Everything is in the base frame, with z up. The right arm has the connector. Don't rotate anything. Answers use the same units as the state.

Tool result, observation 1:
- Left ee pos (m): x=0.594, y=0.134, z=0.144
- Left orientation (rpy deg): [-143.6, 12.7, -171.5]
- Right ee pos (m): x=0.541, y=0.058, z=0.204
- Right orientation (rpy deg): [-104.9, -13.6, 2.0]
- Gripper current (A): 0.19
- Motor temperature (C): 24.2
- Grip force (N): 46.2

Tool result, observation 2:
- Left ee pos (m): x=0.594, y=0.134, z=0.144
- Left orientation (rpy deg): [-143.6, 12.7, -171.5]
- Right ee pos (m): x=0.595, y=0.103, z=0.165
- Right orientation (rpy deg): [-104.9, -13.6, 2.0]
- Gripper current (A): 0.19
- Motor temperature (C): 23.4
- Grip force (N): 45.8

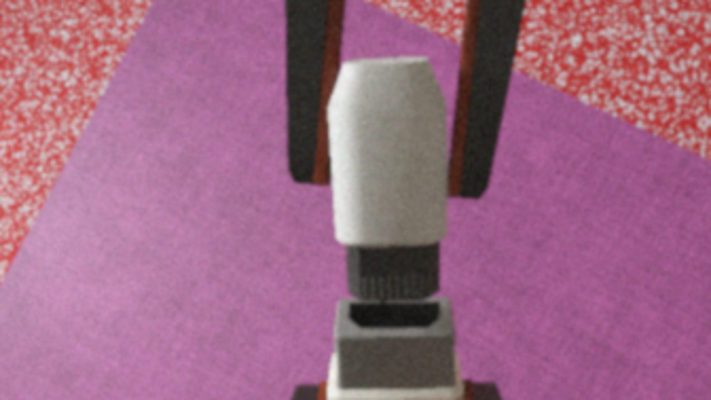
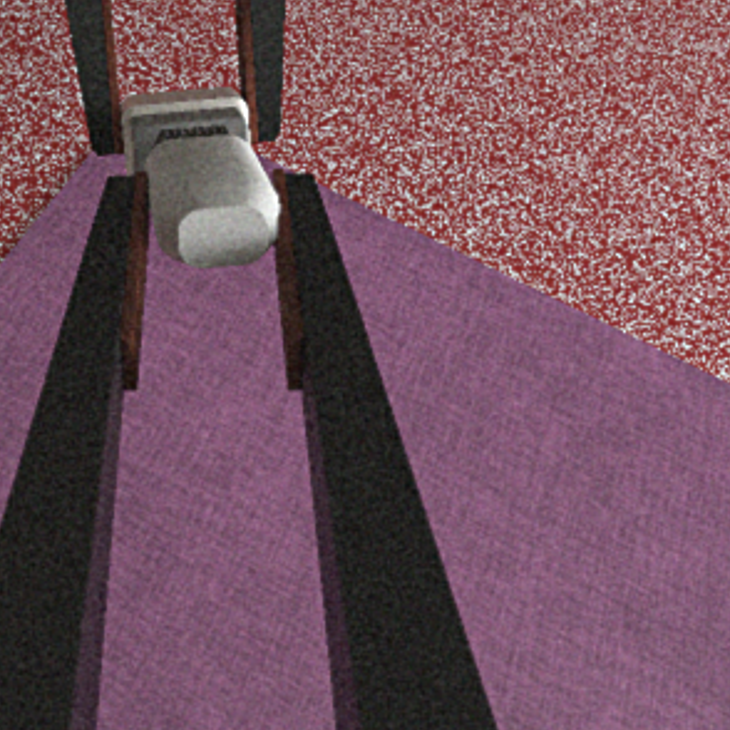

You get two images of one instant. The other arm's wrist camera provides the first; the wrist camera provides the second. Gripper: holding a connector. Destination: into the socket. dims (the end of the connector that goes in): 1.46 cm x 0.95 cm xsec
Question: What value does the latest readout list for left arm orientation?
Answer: [-143.6, 12.7, -171.5]
